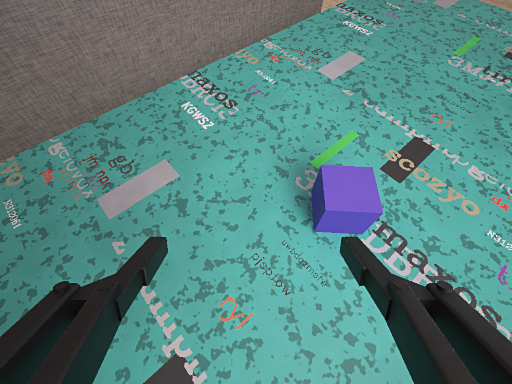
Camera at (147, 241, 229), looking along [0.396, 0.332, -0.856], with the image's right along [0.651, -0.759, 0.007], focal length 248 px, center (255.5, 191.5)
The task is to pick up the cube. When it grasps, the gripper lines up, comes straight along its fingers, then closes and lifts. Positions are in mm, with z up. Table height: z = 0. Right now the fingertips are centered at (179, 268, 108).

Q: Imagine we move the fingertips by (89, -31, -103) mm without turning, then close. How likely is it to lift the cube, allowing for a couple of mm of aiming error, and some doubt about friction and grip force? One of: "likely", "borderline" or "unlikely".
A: borderline

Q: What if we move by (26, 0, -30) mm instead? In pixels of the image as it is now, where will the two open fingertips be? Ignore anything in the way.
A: (212, 230) and (347, 230)

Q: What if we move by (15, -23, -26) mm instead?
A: (226, 264) and (373, 264)
